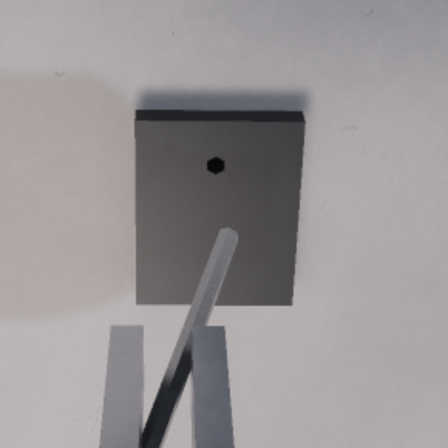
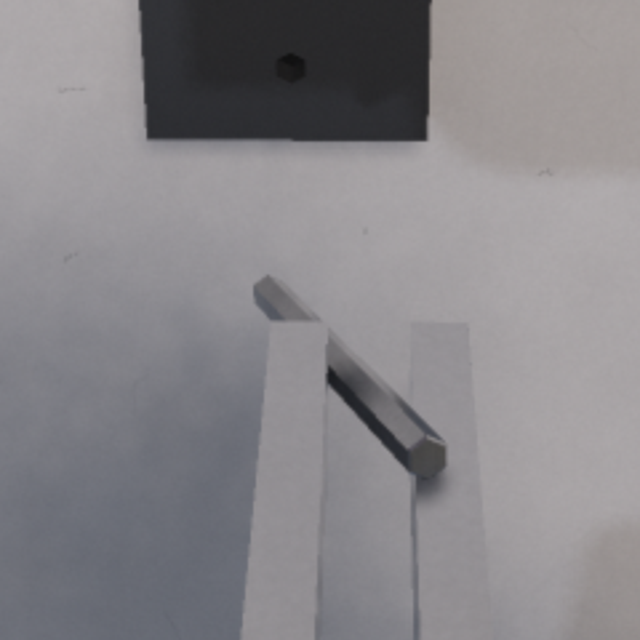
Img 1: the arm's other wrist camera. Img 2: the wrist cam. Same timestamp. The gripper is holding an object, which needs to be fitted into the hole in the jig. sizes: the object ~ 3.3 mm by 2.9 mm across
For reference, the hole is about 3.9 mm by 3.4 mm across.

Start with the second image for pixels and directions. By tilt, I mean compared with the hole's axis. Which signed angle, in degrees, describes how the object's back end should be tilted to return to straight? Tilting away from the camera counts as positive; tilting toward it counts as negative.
+21°
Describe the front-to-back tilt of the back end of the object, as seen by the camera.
Leaning toward the camera
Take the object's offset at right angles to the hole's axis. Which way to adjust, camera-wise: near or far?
Near.
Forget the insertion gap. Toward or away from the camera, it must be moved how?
Toward the camera
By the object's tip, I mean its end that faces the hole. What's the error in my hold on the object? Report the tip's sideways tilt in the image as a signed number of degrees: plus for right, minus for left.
-16°
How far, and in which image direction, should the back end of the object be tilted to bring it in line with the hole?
16° to the left
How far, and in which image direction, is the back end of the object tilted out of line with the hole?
16° to the right
